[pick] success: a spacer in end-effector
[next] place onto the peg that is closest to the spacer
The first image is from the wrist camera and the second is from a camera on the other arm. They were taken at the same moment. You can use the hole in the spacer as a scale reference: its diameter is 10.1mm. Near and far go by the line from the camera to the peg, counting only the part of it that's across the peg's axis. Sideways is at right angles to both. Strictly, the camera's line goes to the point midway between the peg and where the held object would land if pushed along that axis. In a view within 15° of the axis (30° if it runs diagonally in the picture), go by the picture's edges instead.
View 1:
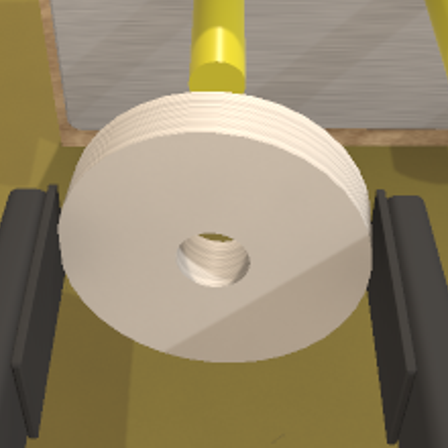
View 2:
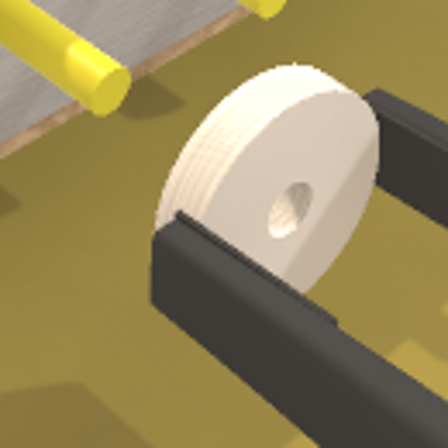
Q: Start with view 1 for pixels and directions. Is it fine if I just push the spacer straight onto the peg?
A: No. Swing the spacer's tail end 5° to the right and 4° away from the viewer, pivoting on its leading end. Move the spacer 0.6 mm to the left and 1.7 mm away from the viewer. Then slide it straight on.
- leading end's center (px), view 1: [219, 215]
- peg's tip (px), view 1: [217, 84]
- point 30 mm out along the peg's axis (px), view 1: [215, 210]
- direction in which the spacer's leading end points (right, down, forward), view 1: [0.09, -0.65, 0.76]
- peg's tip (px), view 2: [111, 91]
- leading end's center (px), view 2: [251, 180]
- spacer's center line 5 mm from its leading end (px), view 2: [272, 196]
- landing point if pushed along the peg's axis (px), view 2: [114, 83]
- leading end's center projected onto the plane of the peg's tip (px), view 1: [221, 76]
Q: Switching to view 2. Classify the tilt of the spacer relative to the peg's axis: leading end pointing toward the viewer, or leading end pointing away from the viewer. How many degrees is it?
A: 6° away
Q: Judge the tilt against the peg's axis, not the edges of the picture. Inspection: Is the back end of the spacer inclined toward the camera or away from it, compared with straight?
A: The back end is inclined 6° toward the camera.
